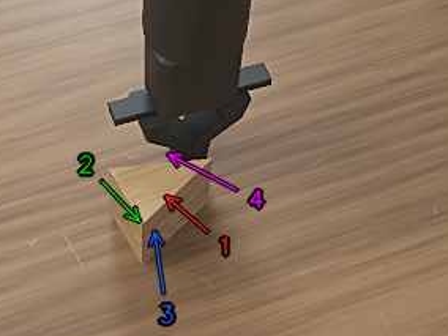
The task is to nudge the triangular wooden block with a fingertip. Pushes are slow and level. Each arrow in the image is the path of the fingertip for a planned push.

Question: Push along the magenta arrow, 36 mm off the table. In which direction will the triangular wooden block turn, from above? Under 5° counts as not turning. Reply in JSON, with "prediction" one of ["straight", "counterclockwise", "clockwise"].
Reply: {"prediction": "counterclockwise"}
